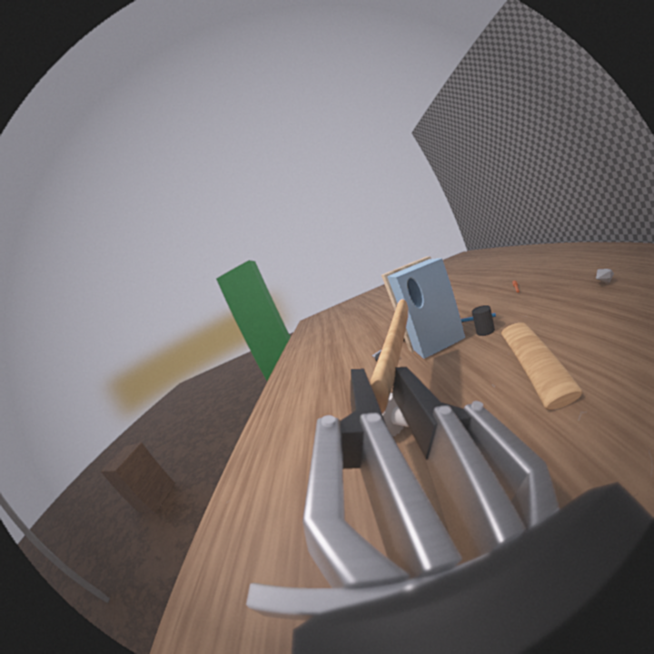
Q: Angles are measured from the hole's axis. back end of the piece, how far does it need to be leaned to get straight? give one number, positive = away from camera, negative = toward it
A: +19°

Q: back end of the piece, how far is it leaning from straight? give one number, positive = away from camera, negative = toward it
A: -19°

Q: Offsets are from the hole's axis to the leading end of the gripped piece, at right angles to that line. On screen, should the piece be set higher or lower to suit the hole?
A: higher

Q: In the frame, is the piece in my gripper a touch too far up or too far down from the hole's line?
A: down

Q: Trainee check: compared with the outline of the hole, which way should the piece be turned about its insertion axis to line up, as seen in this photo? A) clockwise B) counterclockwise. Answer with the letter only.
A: B

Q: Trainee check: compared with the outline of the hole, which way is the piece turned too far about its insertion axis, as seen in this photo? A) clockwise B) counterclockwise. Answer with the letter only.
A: A

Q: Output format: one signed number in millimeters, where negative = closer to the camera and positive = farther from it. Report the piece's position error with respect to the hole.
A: -9

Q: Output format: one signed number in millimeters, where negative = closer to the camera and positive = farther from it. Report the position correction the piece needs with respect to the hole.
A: 9

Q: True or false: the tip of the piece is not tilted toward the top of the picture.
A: False

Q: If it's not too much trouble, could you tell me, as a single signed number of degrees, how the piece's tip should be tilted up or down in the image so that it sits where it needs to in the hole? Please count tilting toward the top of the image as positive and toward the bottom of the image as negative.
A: -21°
